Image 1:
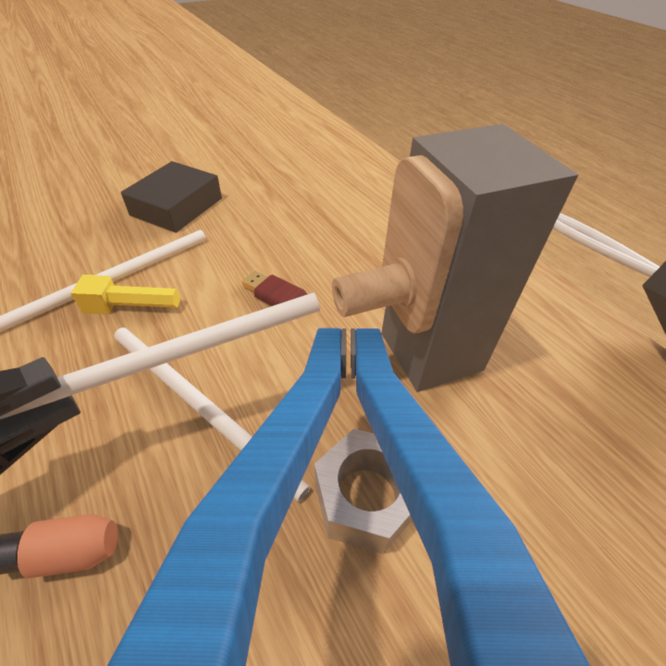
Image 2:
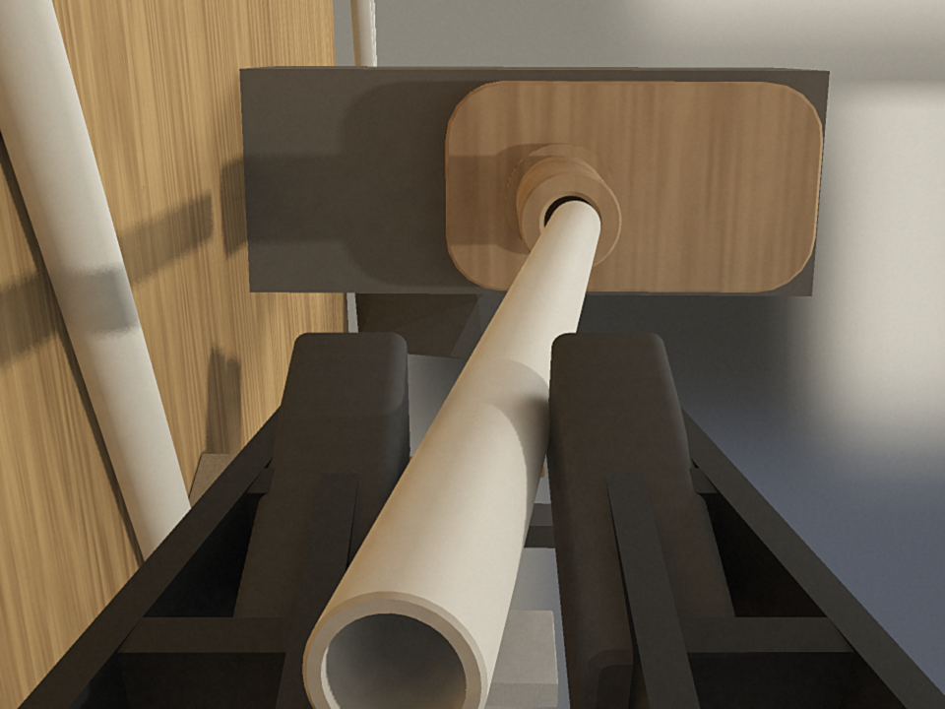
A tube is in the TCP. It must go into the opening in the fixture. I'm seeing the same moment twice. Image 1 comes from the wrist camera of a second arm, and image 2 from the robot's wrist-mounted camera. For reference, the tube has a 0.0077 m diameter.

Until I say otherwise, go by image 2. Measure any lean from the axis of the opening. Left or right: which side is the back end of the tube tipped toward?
Left

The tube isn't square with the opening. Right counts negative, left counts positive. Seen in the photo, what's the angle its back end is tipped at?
7°

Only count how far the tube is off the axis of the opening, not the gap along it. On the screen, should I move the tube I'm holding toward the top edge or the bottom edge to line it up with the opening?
bottom

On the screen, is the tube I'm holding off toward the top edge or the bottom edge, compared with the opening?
top

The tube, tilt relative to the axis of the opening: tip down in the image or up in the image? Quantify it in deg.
0°
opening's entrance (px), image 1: (338, 298)
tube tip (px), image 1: (316, 301)
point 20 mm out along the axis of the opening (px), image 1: (291, 309)
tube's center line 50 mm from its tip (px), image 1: (193, 343)
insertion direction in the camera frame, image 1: [0.93, -0.26, 0.26]
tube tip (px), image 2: (575, 226)
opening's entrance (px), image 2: (570, 222)
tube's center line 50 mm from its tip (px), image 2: (549, 288)
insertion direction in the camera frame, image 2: [0.02, -0.25, 0.97]
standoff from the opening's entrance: 9.1 mm
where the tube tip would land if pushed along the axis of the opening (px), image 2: (571, 217)
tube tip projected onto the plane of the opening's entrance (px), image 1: (337, 296)
